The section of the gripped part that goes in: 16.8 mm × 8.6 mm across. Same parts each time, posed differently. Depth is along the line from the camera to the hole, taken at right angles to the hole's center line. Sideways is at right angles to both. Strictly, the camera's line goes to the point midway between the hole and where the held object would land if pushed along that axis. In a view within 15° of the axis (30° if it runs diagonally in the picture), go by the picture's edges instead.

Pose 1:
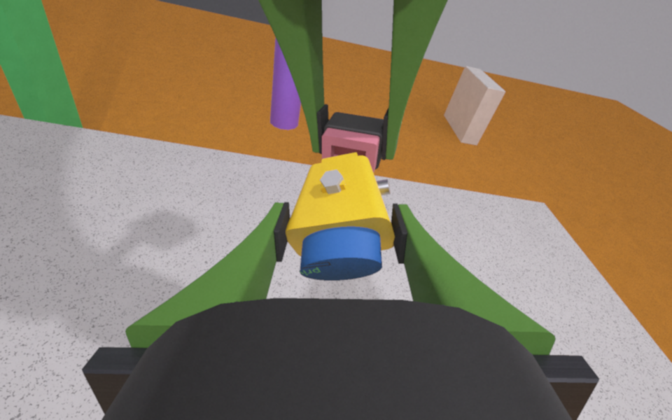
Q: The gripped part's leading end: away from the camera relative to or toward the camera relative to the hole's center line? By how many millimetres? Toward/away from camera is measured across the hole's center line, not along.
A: toward, 1.8 mm
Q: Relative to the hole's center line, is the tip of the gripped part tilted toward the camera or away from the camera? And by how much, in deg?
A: toward, 6 degrees
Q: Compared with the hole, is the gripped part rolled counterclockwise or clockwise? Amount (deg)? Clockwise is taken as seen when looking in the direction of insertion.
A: counterclockwise, 16 degrees
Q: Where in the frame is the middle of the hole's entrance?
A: (347, 156)

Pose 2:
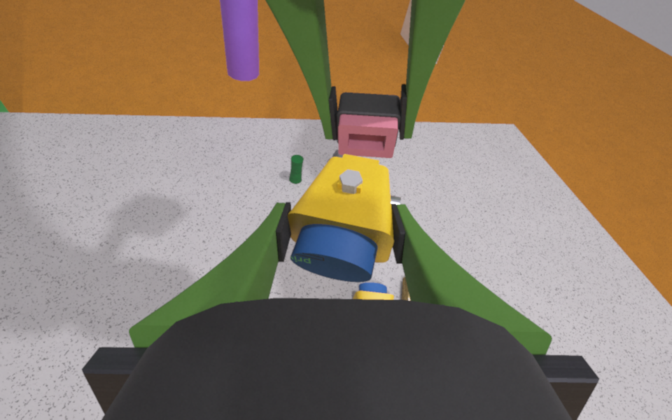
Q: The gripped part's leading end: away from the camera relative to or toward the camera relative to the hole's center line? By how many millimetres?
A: away, 4.4 mm
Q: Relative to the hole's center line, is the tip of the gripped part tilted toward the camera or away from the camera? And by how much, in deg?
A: 0 degrees
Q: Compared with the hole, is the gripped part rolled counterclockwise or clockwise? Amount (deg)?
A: 0 degrees
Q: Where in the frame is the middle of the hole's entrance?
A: (366, 142)

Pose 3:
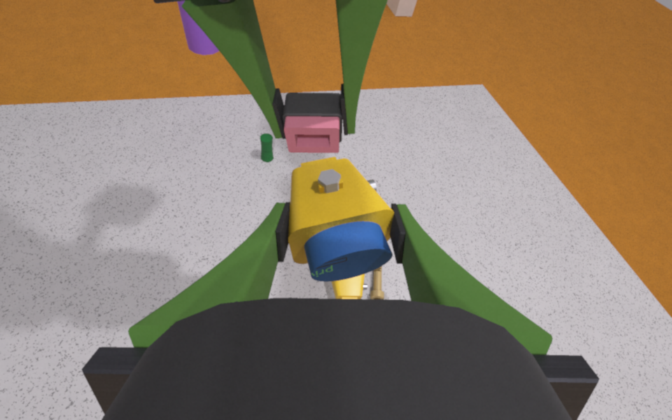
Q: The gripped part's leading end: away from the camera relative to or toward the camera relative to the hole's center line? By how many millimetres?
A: toward, 3.6 mm
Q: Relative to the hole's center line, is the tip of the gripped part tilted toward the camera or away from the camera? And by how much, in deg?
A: away, 12 degrees
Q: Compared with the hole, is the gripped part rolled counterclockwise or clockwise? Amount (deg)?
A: 0 degrees
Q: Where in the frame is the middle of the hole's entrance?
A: (312, 140)

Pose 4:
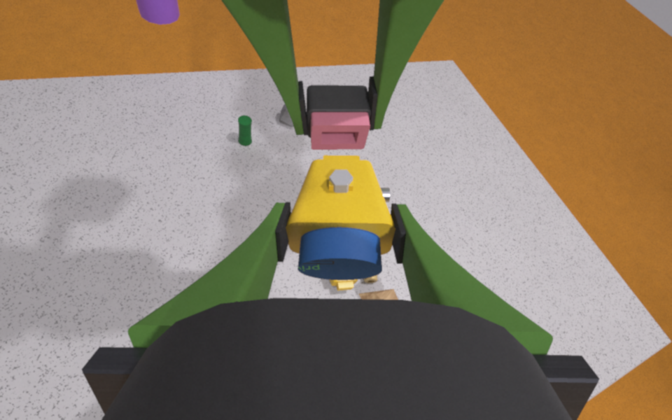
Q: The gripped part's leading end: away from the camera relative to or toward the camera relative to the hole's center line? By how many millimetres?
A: away, 1.8 mm
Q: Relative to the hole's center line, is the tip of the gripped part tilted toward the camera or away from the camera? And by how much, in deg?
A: away, 12 degrees
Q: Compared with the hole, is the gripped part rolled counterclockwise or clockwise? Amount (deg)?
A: counterclockwise, 5 degrees
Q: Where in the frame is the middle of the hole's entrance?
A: (339, 138)

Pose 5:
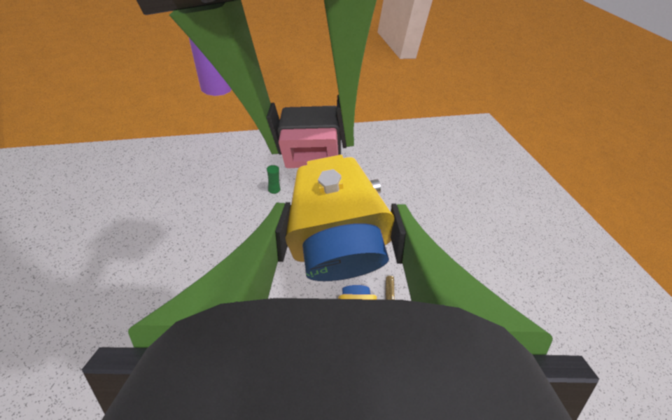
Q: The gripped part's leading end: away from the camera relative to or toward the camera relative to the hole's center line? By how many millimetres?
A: toward, 1.3 mm
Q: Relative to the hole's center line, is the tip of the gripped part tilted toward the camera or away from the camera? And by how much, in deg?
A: away, 3 degrees
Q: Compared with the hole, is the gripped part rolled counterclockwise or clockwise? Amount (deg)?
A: counterclockwise, 3 degrees
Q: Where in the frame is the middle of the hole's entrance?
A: (309, 154)

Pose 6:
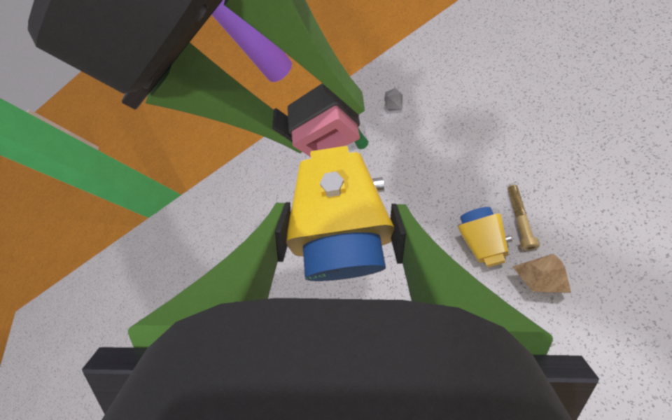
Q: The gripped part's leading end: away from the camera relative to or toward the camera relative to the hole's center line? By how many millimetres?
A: toward, 2.2 mm
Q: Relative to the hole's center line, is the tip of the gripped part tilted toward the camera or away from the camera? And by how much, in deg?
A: 0 degrees
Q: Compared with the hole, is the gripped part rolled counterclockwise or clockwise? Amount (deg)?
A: clockwise, 29 degrees
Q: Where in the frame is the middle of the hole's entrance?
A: (326, 141)

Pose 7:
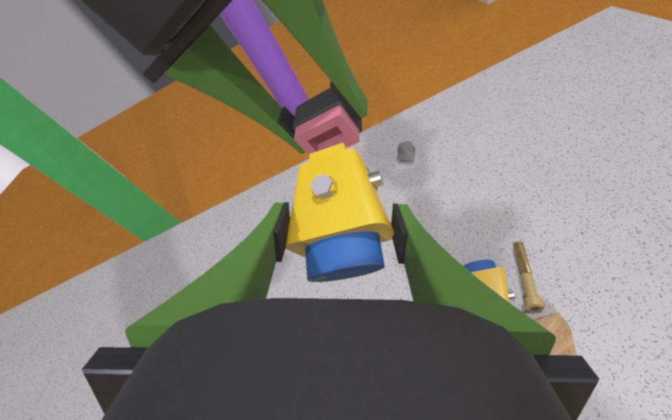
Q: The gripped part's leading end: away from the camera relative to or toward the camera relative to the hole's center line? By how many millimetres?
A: toward, 3.7 mm
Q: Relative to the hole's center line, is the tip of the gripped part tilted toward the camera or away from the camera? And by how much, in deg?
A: toward, 12 degrees
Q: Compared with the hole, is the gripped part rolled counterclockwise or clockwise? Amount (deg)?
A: clockwise, 10 degrees
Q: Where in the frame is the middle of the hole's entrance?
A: (326, 140)

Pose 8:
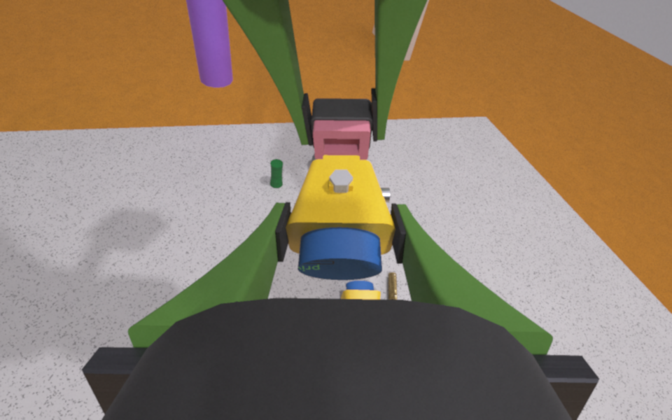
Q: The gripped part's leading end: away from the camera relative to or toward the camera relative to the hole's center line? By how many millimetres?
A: 0.0 mm
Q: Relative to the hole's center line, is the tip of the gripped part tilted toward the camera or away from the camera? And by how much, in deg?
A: 0 degrees
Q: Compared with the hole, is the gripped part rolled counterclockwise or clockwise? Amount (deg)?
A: 0 degrees
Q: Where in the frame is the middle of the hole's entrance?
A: (341, 146)
